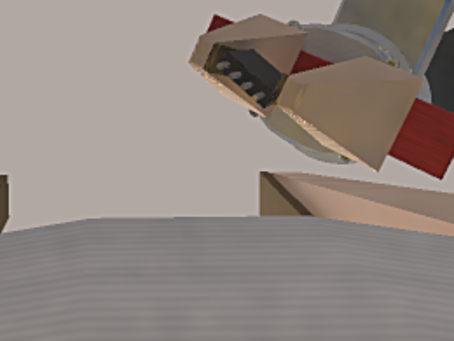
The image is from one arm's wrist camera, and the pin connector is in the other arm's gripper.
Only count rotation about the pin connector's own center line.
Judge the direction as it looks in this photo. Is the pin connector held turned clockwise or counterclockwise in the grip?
clockwise
